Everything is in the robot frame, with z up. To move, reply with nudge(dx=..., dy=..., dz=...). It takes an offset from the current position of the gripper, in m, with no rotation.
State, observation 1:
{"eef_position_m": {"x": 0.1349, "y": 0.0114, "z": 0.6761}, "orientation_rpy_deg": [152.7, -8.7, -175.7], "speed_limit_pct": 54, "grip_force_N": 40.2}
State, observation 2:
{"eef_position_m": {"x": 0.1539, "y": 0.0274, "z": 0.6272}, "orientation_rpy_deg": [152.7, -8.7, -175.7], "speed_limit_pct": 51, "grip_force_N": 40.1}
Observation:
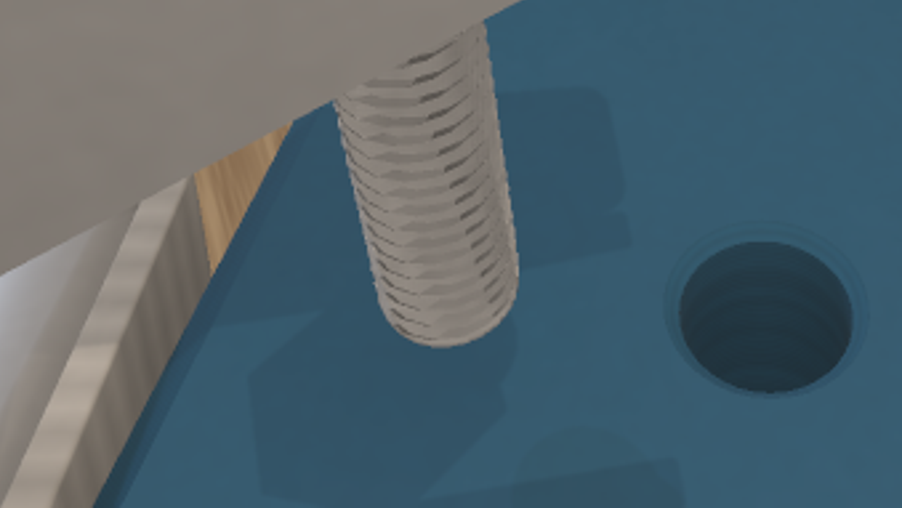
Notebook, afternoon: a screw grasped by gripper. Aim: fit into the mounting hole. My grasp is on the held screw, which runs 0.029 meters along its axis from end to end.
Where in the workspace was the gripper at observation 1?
{"x": 0.1349, "y": 0.0114, "z": 0.6761}

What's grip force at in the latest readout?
40.1 N

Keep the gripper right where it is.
nudge(dx=0.0000, dy=0.0000, dz=0.0000)
